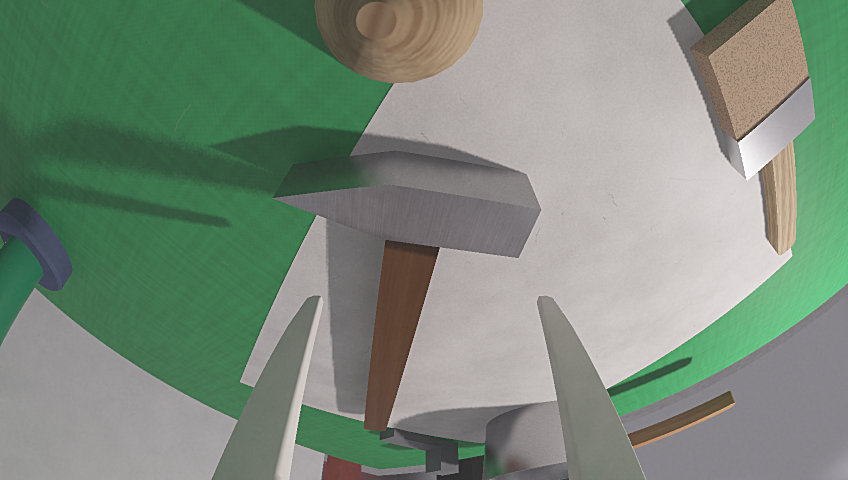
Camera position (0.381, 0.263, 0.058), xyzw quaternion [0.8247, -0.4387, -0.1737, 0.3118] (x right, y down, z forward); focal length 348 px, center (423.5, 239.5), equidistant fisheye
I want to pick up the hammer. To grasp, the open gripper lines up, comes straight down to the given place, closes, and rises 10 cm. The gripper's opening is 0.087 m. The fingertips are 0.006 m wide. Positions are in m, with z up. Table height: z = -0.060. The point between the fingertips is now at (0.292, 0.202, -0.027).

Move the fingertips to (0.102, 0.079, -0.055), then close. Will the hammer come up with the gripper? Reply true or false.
false

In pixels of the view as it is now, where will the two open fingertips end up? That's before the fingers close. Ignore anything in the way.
(378, 418) and (468, 418)

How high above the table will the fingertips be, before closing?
0.005 m

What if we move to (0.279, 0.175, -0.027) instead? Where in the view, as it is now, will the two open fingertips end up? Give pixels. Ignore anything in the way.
(366, 335) and (553, 333)
